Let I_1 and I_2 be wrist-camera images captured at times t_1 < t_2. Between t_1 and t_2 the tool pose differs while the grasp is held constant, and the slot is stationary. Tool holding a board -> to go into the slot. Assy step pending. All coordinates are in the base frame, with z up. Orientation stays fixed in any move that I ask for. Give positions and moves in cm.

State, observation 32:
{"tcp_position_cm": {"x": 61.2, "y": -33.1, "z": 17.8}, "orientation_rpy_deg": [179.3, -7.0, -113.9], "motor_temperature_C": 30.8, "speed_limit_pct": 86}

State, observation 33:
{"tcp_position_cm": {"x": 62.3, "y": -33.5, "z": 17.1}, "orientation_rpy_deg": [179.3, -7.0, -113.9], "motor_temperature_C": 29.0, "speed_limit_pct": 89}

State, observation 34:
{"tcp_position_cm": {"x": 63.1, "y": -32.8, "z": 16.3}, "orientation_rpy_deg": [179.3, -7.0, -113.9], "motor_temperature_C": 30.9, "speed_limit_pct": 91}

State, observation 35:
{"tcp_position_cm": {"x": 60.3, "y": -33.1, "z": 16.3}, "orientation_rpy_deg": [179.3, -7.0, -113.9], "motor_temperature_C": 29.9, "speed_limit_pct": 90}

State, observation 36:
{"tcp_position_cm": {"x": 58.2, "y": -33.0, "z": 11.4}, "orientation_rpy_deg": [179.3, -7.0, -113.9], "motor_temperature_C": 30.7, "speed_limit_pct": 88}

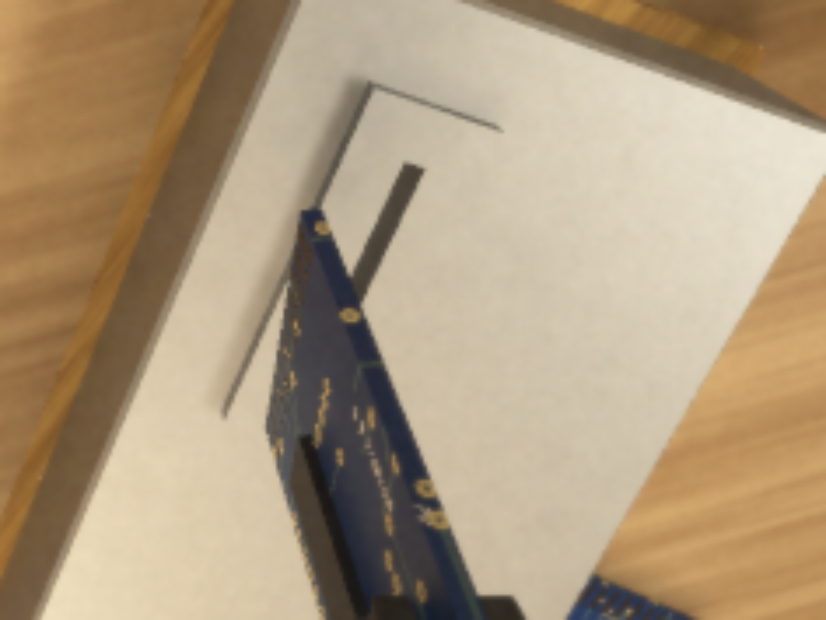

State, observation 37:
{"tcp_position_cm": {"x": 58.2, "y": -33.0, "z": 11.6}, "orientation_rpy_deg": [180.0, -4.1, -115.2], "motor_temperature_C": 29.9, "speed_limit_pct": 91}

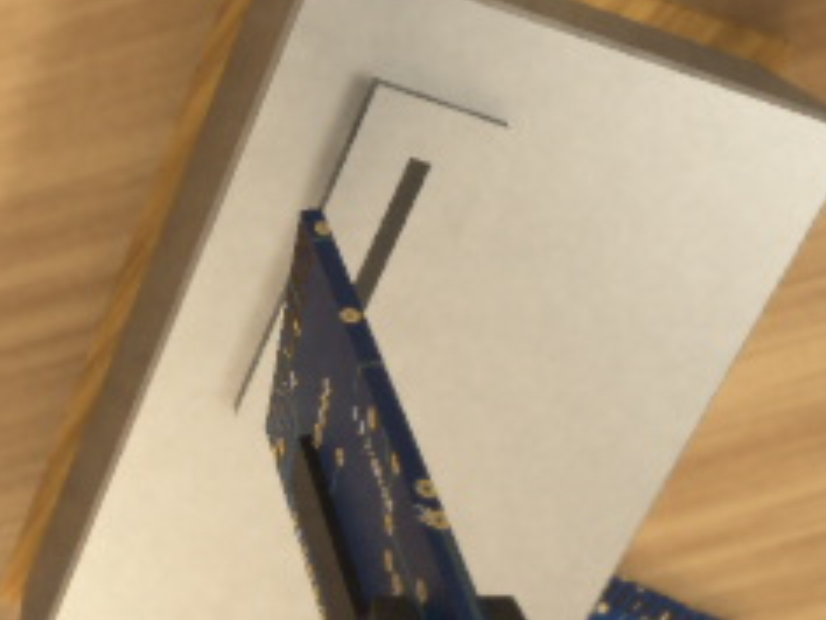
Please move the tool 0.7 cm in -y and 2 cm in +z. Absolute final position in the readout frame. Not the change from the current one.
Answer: {"x": 58.2, "y": -33.7, "z": 13.6}
